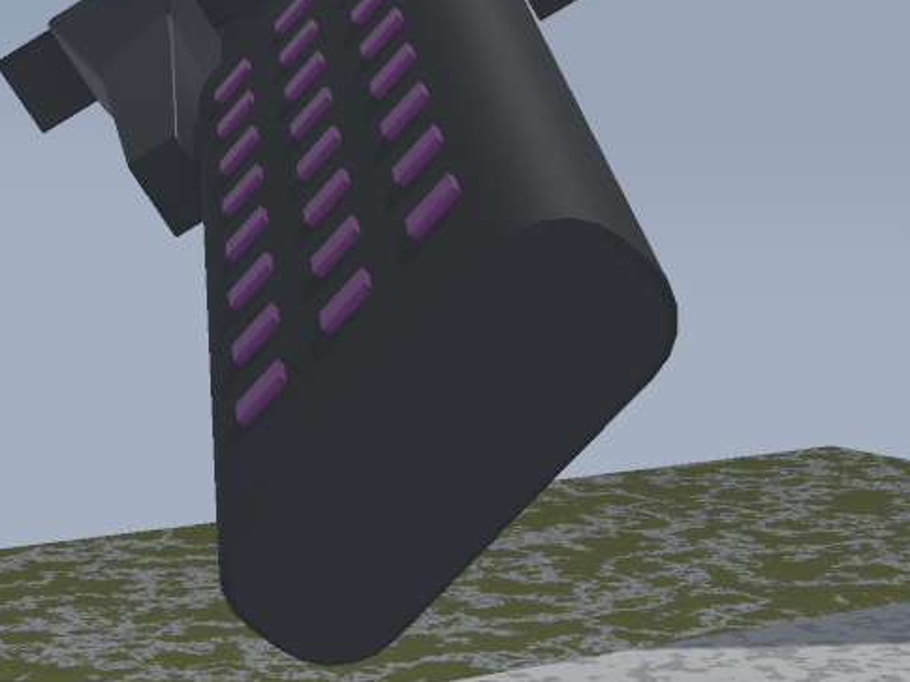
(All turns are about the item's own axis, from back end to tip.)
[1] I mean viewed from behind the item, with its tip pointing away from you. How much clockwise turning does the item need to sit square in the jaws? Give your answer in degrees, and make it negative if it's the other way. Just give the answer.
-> -18
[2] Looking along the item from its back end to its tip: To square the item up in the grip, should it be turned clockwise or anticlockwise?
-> Anticlockwise
